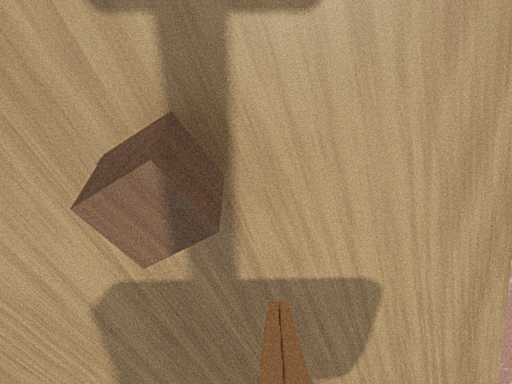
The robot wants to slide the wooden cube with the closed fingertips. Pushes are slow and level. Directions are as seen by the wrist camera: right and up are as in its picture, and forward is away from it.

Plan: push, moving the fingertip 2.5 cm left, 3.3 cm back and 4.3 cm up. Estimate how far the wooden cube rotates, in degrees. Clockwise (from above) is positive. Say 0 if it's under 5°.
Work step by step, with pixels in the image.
The push goes from (278, 304) to (184, 171).
In the image, it goes mostly up.
The center of mass is at (157, 190). Projected to the push's height, it's at (159, 184).
The push's line passes right of the center of mass.
Pushing up, right of the center of mass, turns it counterclockwise.
Answer: -32

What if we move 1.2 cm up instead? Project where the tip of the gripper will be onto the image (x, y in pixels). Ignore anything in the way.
(278, 267)

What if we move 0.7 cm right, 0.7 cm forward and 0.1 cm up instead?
(297, 294)
